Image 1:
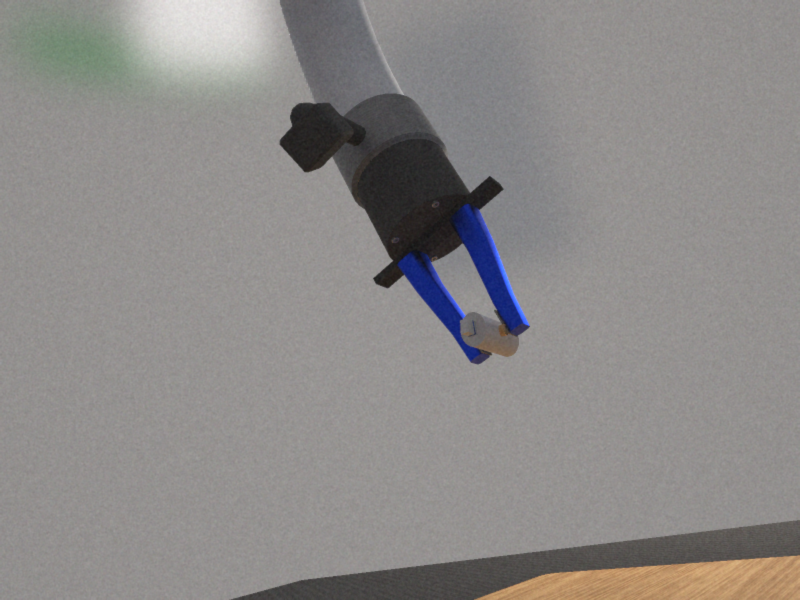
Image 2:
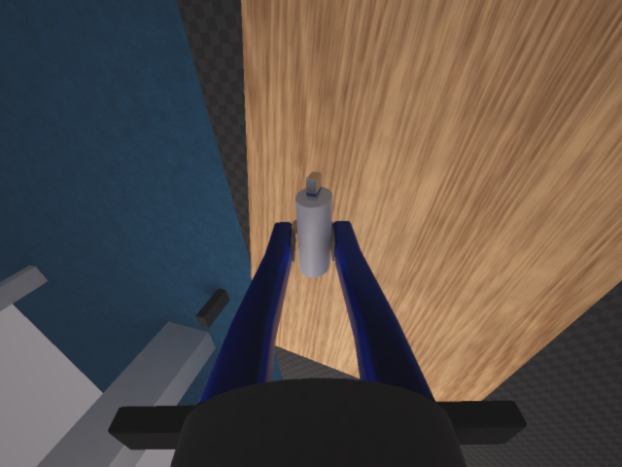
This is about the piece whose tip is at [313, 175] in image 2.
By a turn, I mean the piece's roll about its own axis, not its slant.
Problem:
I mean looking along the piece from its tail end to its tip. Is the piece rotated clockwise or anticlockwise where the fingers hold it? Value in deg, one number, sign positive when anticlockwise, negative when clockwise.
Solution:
19.3
